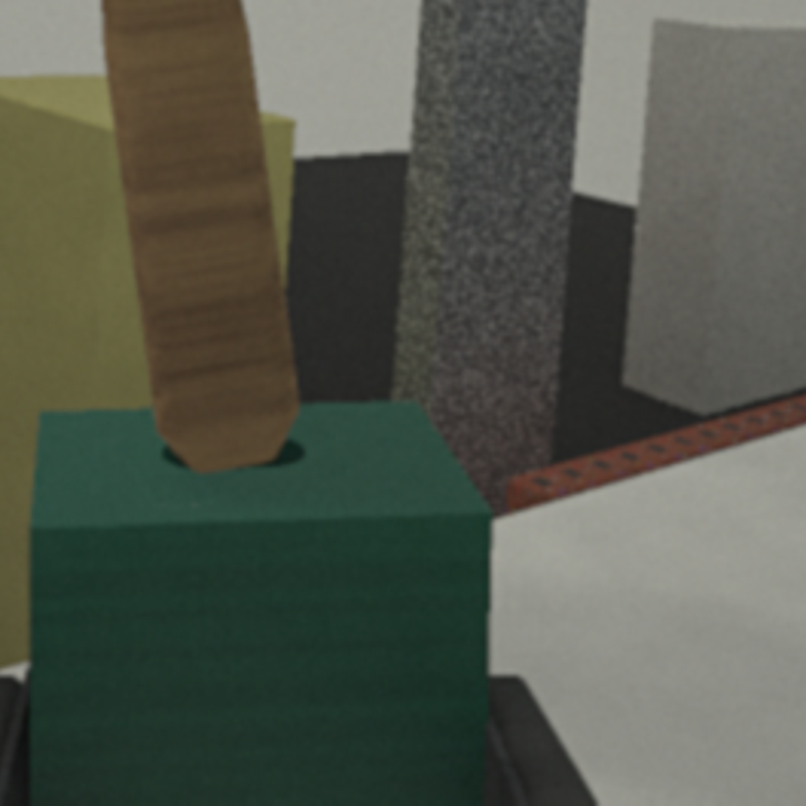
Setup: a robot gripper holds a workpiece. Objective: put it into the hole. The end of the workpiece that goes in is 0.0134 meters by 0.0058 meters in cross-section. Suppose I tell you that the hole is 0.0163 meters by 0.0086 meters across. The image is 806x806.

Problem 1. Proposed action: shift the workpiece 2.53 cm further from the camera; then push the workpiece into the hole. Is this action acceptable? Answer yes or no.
No. Swing the workpiece's rear end 8° to the right, pivoting on its leading end. Roll it 2° clockwise, as seen from its rear end. Then make that move, and push it straight in.
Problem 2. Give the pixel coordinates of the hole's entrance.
(233, 451)
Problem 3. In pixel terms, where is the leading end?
(234, 460)
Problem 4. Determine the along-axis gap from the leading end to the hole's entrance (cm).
0.98
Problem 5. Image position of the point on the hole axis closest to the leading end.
(234, 366)
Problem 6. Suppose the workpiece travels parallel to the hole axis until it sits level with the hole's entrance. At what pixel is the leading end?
(233, 562)
